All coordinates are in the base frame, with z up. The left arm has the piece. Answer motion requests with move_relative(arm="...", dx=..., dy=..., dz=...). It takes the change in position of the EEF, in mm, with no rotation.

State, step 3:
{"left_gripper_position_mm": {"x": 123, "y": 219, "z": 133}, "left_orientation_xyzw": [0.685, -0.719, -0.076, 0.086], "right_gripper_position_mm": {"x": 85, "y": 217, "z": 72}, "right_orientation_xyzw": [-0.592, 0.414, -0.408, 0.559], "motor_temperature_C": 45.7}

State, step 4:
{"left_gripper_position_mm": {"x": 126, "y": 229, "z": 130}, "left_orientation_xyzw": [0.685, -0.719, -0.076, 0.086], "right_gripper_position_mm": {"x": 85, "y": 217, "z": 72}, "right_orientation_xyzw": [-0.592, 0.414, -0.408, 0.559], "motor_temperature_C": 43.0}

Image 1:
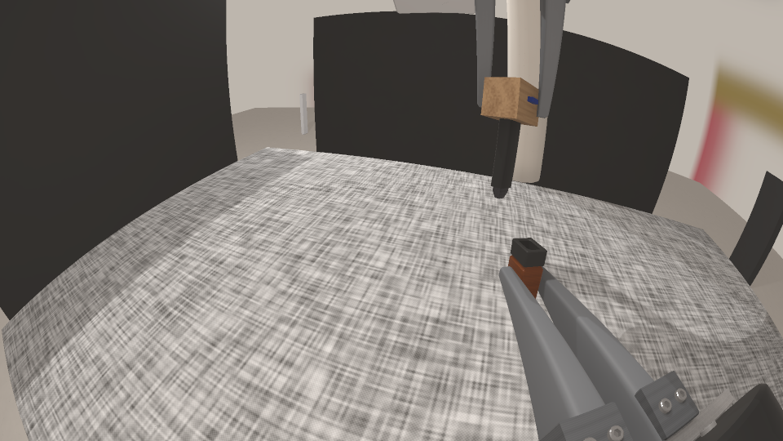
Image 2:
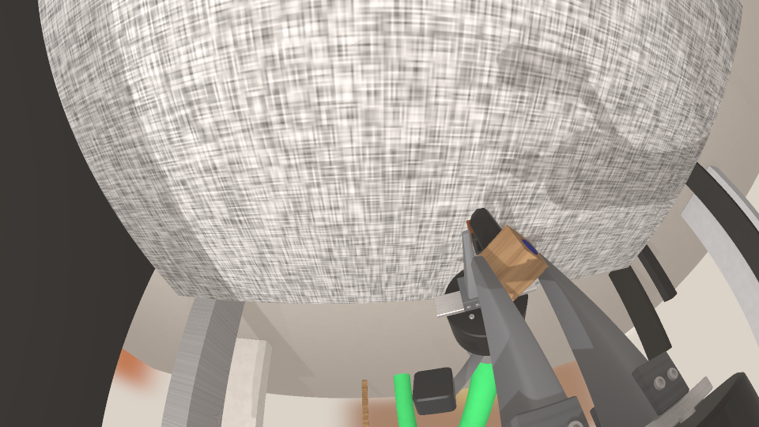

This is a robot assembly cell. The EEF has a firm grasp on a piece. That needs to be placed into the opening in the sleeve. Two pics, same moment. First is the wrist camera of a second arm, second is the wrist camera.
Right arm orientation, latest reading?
[-0.592, 0.414, -0.408, 0.559]

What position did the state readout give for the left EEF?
{"x": 126, "y": 229, "z": 130}

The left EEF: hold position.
move_relative(arm="left", dx=0, dy=0, dz=0)
